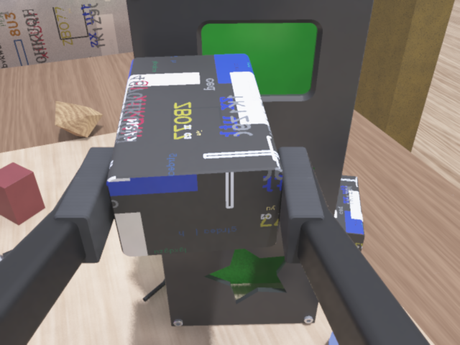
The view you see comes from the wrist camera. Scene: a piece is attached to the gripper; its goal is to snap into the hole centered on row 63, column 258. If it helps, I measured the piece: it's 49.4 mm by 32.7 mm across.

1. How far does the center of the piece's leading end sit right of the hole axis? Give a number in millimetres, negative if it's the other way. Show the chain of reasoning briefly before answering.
Leading end at [192, 90], hole at [258, 63]
Gap along the axis ≈ 12.6 mm
Pushed straight in, it lands at [193, 79]
Its miss has a component of 65.3 px left
Scale that way ≈ 2.17 px/mm
Offset = 65.3 / 2.17 = 30.1 mm
Final answer: -30.1
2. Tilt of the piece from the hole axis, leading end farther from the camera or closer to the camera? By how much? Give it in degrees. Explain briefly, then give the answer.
Leading end at [192, 90]
50 mm back along its center line: [195, 157]
If it were straight, that would be at [185, 151]
The difference has a component of 5.8 px farther from the camera
At about 2.41 px/mm, that's 5.8 / 2.41 = 2.4 mm
Its back end leans asin(2.4 / 50) = 3° that way, so its leading end points closer to the camera
Final answer: Closer, 3 deg
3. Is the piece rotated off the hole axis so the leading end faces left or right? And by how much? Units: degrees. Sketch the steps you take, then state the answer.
Leading end at [192, 90]
50 mm back along its center line: [195, 157]
If it were straight, that would be at [185, 151]
The difference has a component of 9.7 px right
At about 2.86 px/mm, that's 9.7 / 2.86 = 3.4 mm
Its back end leans asin(3.4 / 50) = 4° that way, so its leading end points left
Final answer: Left, 4 deg
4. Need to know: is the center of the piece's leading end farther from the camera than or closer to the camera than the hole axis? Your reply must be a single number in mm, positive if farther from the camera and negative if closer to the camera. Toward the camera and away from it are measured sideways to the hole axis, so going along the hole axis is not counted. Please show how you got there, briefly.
Leading end at [192, 90], hole at [258, 63]
Gap along the axis ≈ 12.6 mm
Pushed straight in, it lands at [193, 79]
Its miss has a component of 13.7 px farther from the camera
Scale that way ≈ 2.07 px/mm
Offset = 13.7 / 2.07 = 6.6 mm
Final answer: 6.6
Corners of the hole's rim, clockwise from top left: [200, 25], [319, 24], [310, 97], [203, 98]
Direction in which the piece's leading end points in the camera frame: [-0.10, -0.62, 0.78]
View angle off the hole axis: 22 deg
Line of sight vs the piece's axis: 27 deg
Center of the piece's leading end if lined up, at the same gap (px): [260, 74]
